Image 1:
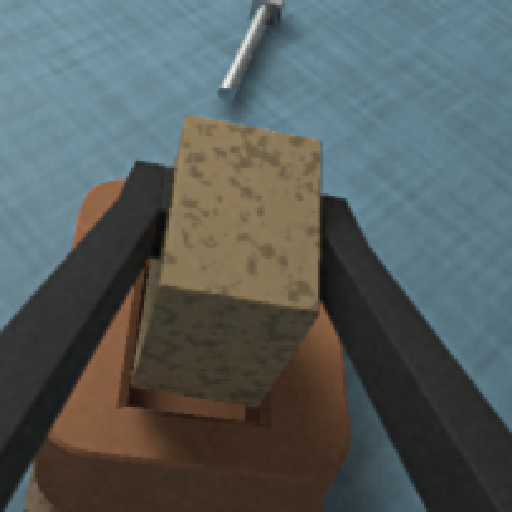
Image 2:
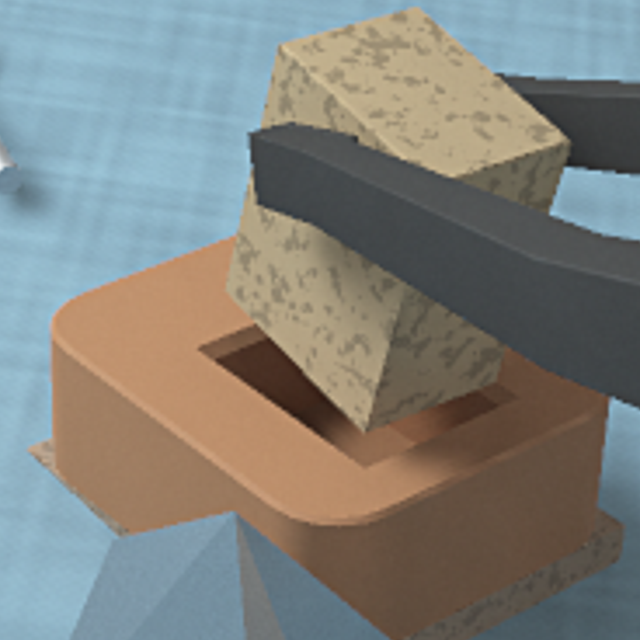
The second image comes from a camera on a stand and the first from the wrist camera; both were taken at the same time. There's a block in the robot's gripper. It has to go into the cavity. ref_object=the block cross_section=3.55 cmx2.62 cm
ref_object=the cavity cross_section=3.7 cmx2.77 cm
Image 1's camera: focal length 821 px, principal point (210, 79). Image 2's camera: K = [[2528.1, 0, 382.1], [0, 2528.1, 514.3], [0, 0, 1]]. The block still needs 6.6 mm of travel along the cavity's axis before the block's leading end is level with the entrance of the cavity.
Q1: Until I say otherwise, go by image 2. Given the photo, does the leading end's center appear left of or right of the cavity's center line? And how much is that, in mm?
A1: 0.2 mm right

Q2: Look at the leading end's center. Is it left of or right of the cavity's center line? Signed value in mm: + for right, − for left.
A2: 0.2

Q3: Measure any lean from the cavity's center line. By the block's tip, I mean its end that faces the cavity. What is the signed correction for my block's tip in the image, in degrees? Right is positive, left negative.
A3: 9.3°

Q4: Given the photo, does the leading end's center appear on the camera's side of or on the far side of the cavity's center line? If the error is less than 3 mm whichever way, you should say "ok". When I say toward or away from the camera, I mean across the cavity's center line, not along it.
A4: ok

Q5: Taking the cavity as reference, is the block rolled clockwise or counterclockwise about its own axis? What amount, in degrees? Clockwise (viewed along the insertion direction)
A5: 1.3° clockwise

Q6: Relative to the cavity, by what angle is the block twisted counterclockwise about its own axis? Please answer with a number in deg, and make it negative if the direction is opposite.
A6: -1.3

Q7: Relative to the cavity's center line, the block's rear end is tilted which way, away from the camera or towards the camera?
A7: Towards

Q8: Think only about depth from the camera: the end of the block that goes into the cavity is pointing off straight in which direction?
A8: Away from the camera

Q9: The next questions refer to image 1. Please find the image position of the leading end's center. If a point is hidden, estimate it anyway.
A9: (203, 316)

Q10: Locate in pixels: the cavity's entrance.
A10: (199, 332)

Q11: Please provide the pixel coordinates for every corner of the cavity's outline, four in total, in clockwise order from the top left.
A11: (146, 259), (260, 274), (261, 417), (127, 401)

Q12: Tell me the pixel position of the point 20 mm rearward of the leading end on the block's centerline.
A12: (220, 274)

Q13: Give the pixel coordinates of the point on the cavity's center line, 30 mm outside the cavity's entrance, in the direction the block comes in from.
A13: (221, 244)

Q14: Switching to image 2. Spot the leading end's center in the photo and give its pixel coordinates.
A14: (359, 338)

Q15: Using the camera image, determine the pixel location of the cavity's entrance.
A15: (356, 372)

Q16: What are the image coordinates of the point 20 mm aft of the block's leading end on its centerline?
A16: (386, 237)

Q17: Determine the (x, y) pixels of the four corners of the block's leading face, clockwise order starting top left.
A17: (224, 292), (354, 248), (494, 384), (363, 435)

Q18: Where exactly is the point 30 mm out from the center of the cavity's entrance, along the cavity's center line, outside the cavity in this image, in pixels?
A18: (365, 203)

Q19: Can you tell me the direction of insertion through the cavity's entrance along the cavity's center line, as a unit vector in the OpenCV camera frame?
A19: [-0.05, 0.80, 0.59]

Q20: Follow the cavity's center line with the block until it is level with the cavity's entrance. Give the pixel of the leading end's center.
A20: (357, 374)

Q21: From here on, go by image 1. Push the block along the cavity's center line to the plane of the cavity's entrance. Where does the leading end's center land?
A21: (198, 334)
